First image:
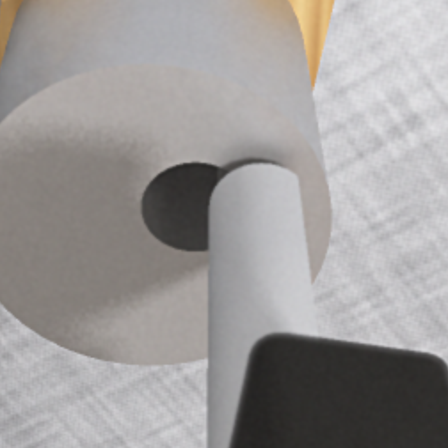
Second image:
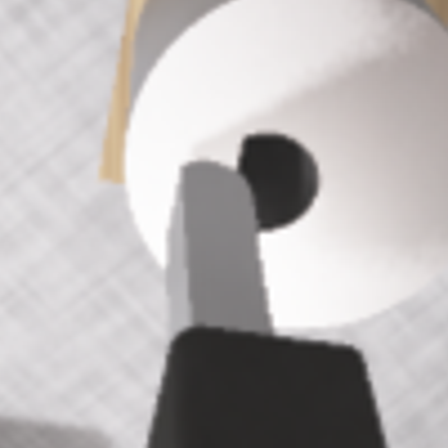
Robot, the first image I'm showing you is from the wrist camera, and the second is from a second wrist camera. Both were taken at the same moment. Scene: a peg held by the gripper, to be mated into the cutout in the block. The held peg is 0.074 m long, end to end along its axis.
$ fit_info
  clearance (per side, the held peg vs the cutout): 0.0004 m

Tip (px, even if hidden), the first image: x=260, y=206
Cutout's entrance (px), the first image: x=195, y=207
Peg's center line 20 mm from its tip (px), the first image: x=267, y=314
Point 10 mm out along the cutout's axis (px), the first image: x=195, y=264
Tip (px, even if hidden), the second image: x=201, y=203
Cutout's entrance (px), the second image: x=265, y=183
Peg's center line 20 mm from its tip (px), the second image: x=211, y=311
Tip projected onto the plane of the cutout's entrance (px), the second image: x=200, y=195
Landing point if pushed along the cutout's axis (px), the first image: x=259, y=196

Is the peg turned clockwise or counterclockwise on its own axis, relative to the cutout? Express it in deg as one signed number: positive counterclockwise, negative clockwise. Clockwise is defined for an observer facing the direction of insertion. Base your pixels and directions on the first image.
0

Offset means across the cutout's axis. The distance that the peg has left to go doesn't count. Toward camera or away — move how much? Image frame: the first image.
1.2 mm away from the camera.

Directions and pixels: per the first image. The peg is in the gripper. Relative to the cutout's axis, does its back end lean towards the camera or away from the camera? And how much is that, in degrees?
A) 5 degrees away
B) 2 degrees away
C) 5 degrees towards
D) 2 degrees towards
C

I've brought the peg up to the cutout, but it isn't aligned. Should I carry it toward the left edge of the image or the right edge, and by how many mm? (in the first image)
The left edge, 6.9 mm

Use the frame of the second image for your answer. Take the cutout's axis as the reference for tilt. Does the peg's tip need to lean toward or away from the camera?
It needs to lean away from the camera.
